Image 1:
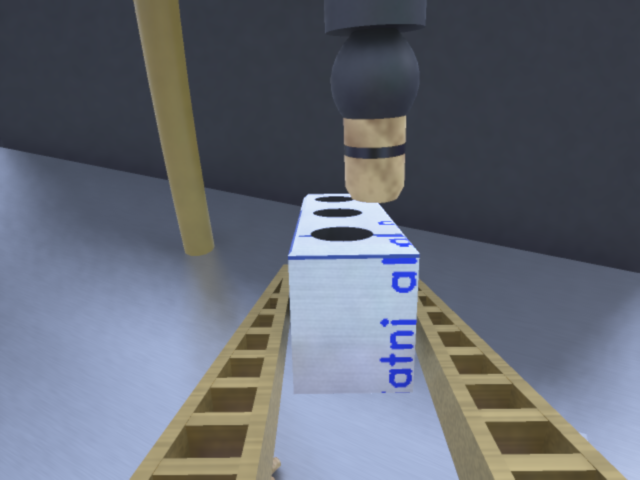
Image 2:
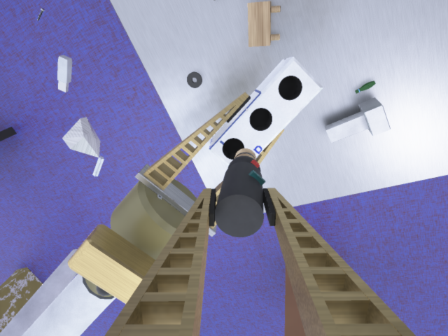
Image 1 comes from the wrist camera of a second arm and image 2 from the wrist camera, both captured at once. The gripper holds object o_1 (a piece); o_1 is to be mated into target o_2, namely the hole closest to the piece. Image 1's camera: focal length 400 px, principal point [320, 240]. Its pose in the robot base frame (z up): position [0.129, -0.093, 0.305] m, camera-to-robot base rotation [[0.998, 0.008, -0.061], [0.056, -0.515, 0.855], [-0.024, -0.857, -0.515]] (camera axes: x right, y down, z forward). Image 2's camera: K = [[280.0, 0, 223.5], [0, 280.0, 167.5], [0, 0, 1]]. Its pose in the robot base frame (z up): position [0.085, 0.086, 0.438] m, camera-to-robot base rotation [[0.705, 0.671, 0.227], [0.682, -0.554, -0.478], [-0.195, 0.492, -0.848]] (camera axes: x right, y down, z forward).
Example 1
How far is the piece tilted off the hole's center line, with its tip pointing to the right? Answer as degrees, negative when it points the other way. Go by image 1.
1
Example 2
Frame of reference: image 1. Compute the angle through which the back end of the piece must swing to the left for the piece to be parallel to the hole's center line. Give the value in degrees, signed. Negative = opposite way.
-1
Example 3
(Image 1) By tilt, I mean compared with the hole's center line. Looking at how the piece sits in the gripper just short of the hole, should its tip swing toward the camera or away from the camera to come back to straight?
Its tip should swing 7° toward the camera.
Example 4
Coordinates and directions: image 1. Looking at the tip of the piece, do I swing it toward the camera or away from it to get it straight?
Toward
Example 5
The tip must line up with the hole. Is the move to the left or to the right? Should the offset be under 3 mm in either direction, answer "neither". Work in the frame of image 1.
left
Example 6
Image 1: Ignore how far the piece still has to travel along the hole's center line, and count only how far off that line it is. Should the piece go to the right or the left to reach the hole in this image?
The left
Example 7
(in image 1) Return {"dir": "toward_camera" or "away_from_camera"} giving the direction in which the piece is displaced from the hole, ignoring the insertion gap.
{"dir": "away_from_camera"}
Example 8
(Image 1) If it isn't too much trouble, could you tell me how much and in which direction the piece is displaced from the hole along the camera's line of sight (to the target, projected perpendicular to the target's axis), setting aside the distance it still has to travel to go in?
3.8 mm away from the camera
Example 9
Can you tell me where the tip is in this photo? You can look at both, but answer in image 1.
[374, 196]
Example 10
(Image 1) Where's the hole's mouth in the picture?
[341, 233]
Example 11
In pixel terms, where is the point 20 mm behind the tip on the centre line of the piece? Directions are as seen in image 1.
[374, 118]
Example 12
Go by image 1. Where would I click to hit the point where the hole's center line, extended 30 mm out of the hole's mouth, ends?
[341, 115]
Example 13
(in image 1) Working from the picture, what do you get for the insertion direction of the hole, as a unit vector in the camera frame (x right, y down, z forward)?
[0.02, 0.97, 0.25]
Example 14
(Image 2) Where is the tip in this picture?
[245, 157]
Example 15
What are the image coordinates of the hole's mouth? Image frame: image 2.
[233, 148]
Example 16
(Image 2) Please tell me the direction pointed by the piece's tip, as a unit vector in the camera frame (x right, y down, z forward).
[0.11, -0.38, 0.92]
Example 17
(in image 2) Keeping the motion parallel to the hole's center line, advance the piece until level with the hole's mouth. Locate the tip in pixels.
[244, 153]
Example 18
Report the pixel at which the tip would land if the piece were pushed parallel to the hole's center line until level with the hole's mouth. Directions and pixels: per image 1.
[373, 230]
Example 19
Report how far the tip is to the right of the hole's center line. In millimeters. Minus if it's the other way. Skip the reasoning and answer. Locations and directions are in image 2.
8.6
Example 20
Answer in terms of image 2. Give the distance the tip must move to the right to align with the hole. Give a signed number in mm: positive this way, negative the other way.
-8.6
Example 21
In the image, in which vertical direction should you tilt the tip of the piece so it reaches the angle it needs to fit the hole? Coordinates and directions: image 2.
Down
